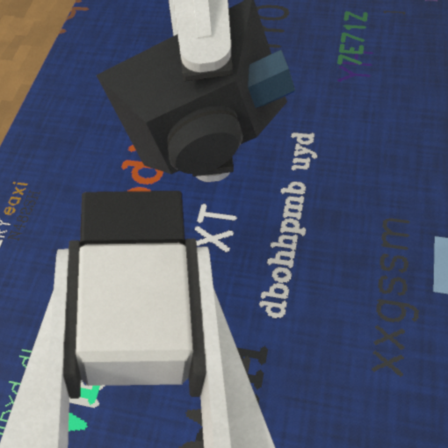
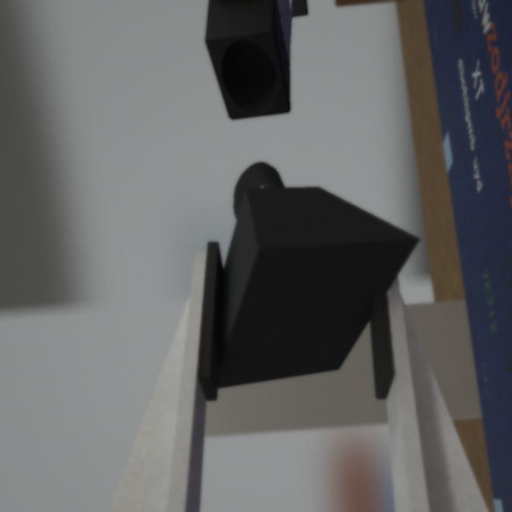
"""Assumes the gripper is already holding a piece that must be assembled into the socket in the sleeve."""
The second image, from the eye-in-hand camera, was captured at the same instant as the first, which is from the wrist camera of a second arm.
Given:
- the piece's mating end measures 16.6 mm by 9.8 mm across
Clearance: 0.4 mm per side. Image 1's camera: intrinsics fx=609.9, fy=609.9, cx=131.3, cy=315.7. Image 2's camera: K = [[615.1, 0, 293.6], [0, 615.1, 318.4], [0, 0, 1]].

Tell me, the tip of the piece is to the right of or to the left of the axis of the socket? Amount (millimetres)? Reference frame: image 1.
Right, 16.2 mm
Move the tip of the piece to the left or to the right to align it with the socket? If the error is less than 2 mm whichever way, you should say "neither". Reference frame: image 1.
Left
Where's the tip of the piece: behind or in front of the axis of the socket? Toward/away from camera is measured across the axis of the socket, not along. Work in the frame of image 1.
In front
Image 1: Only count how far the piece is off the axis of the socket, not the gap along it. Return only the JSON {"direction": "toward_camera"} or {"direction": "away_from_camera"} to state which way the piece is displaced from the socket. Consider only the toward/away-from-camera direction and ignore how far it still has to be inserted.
{"direction": "toward_camera"}
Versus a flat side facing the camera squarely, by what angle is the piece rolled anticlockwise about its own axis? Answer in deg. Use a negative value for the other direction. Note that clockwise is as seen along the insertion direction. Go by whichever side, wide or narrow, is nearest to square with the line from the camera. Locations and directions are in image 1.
-11
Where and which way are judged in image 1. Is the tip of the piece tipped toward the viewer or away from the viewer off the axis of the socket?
Toward
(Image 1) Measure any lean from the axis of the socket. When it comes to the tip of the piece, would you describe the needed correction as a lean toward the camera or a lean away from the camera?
Away
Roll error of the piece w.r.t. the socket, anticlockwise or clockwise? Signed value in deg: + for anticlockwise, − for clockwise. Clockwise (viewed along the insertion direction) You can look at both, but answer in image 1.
-25
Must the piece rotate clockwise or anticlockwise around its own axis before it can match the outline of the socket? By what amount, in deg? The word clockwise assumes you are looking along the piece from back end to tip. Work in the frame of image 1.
Anticlockwise, 25 deg
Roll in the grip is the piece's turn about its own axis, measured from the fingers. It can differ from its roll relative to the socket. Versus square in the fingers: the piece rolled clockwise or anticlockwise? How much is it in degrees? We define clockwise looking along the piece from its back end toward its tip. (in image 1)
Clockwise, 17 deg
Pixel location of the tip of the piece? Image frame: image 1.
(206, 153)
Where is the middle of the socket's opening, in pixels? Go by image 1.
(132, 210)
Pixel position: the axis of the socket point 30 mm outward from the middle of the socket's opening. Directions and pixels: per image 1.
(130, 108)
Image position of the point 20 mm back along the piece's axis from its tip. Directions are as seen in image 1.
(198, 112)
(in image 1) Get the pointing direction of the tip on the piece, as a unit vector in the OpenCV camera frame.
[0.01, 0.68, -0.73]
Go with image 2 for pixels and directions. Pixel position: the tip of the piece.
(253, 188)
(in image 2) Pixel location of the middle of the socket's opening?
(250, 79)
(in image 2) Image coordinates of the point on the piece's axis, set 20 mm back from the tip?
(283, 261)
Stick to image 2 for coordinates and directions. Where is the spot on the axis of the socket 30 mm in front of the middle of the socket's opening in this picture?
(245, 200)
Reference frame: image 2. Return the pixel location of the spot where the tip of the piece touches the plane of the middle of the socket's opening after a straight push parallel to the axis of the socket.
(255, 141)
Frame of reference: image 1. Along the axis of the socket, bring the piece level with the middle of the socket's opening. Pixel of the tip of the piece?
(211, 202)
